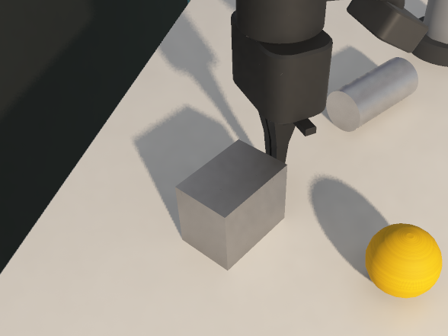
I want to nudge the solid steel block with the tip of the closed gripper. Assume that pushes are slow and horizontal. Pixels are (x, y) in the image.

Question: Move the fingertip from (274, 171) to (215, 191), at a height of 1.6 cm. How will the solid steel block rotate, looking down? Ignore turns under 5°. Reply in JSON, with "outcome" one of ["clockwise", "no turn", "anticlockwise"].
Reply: {"outcome": "anticlockwise"}
